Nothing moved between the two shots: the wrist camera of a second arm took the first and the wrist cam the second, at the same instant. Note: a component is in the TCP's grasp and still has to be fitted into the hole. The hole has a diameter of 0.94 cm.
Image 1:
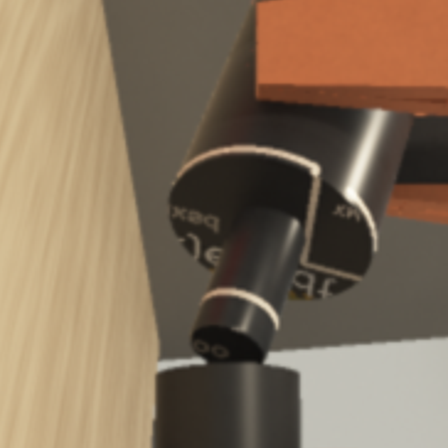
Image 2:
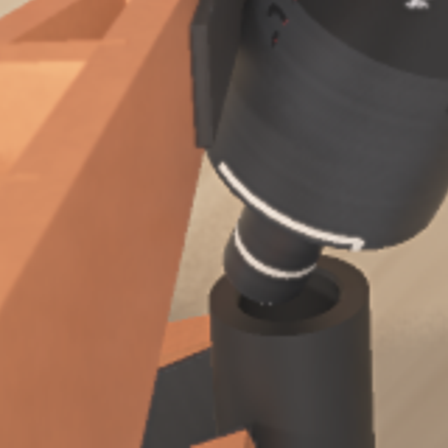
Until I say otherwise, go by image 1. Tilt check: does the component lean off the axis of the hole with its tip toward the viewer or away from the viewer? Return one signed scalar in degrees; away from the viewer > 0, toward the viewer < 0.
-24
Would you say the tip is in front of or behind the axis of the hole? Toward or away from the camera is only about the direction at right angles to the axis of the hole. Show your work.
Image 1: tip at [227, 349], hole at [227, 375]
Image 2: tip at [263, 269], hole at [289, 292]
Let g be the gap along the axis, d the offset away from image 1's camera, and s the offset to the right in image 1
s ≈ 0.0 mm
In image 1 it looks 2.7 mm out along the axis: 0.99 g - 0.17 d = 2.7
In image 2 it looks -2.3 mm across the axis (right is positive): 1.0 d - 0.09 s = -2.3
Solving: g = 2.3 mm, d = -2.3 mm
Answer: In front
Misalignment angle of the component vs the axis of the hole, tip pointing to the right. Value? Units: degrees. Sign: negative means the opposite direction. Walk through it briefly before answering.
Tip at [227, 349]
30 mm back along its center line: [301, 141]
If it were straight, that would be at [225, 70]
The difference has a component of 78.5 px to the right
At about 9.1 px/mm, that's 78.5 / 9.1 = 8.6 mm
Its back end leans asin(8.6 / 30) = 17° that way, so its tip points to the left
Answer: -17
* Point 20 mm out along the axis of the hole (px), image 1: [226, 188]
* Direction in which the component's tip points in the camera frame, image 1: [-0.27, 0.77, -0.58]
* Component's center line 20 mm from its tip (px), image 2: [339, 114]
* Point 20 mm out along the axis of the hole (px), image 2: [280, 88]
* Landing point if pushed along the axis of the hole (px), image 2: [264, 292]
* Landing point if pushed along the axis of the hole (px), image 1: [227, 371]
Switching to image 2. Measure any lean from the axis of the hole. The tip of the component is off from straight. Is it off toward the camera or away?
away
